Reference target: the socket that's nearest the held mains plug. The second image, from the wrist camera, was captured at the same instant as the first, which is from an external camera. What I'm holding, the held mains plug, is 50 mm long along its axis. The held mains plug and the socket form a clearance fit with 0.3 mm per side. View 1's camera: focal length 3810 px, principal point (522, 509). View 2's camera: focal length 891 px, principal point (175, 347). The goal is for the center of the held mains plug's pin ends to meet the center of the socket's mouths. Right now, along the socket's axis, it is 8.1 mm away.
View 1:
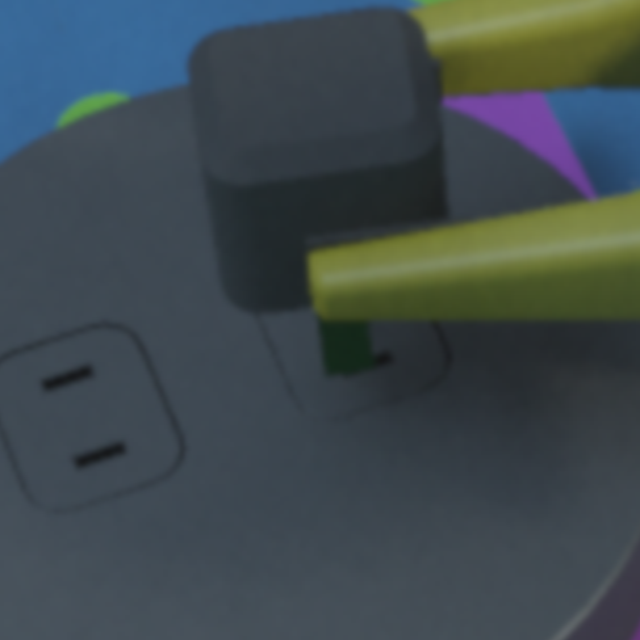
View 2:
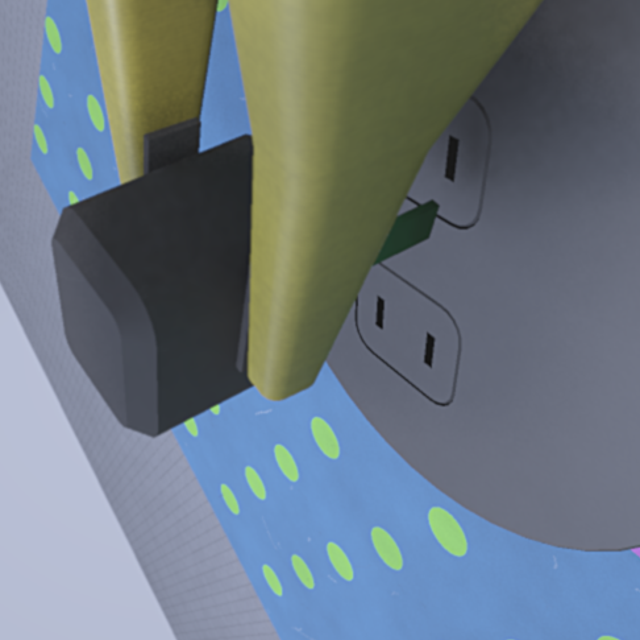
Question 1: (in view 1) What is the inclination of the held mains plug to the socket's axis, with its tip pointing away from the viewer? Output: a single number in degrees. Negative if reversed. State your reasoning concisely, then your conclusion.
If it were straight, the held mains plug would be seen about 36° from end-on
It's seen about 35° from end-on
Its back end leans 36 - 35 = 1° toward the viewer, so its tip points away from the viewer
Answer: +1

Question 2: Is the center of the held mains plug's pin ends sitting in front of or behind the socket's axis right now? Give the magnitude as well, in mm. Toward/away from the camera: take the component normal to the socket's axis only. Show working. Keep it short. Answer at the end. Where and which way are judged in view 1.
View 1: tip at (342, 328), socket at (349, 326)
View 2: tip at (402, 191), socket at (421, 142)
Let g be the gap along the axis, d the offset away from view 1's camera, and s the offset to the right in view 1
s ≈ -0.9 mm
In view 1 it looks -0.2 mm out along the axis: 0.59 g + 0.81 d = -0.2
In view 2 it looks 5.4 mm across the axis (down is positive): -0.8 d - 0.61 s = 5.4
Solving: g = 8.0 mm, d = -6.1 mm
Answer: In front, 6.1 mm

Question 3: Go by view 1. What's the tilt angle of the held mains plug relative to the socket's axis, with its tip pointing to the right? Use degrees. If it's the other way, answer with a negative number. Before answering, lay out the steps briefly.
Tip at (342, 328)
50 mm back along its center line: (312, 81)
If it were straight, that would be at (319, 71)
The difference has a component of 8.1 px to the left
At about 8.73 px/mm, that's 8.1 / 8.73 = 0.9 mm
Its back end leans asin(0.9 / 50) = 1° that way, so its tip points to the right
Answer: +1

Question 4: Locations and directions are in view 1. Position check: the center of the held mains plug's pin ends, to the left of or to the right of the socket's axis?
Left

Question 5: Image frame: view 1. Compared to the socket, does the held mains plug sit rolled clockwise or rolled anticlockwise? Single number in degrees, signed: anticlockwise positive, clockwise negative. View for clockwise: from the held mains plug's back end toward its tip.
-13
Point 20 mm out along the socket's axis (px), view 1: (341, 231)
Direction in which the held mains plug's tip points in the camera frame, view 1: [0.03, 0.52, 0.85]
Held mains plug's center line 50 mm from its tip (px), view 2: (93, 334)
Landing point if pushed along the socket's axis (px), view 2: (446, 173)
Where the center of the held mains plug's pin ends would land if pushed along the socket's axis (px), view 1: (346, 366)

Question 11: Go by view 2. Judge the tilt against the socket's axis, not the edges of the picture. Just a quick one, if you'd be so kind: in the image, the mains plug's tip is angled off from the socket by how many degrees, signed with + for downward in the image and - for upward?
-2°

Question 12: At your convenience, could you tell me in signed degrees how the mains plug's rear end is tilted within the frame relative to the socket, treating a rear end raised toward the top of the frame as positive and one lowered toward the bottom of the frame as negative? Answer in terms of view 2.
-2°
